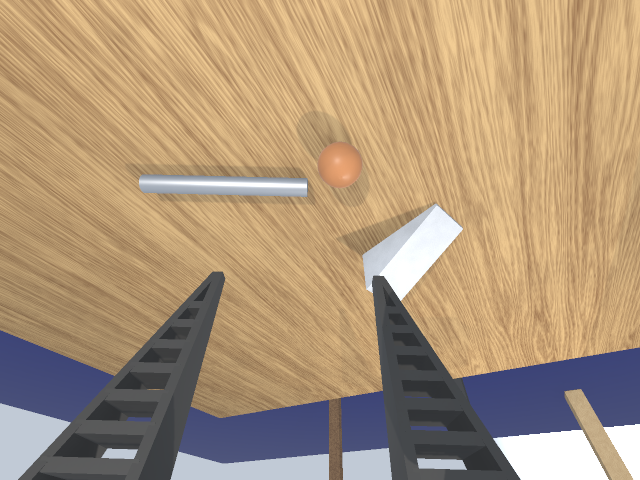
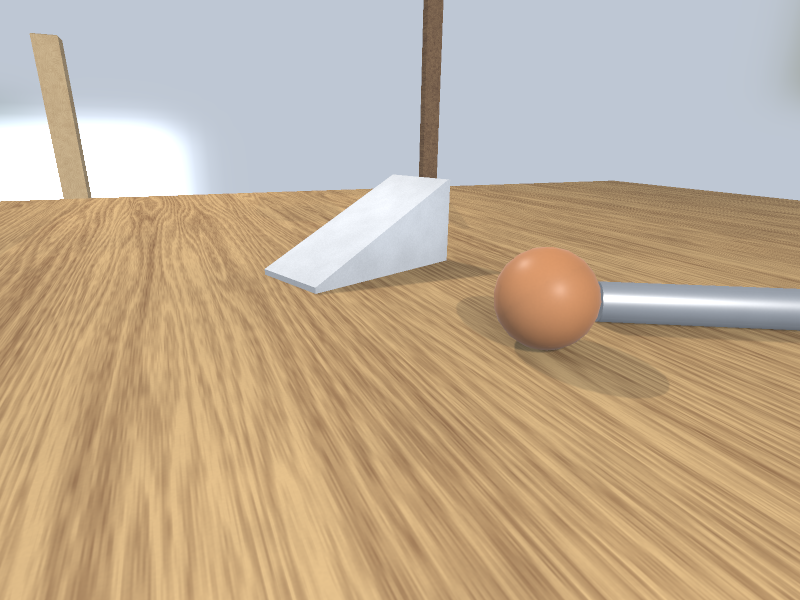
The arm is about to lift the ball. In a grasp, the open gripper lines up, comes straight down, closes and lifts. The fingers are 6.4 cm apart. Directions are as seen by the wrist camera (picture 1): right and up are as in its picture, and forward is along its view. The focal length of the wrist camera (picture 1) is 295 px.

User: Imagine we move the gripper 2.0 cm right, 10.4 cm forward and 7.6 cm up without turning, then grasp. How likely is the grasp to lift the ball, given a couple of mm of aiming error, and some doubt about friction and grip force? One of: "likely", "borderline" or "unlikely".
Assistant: likely

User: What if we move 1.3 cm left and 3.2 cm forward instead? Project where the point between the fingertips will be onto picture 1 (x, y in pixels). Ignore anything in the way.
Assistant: [278, 269]
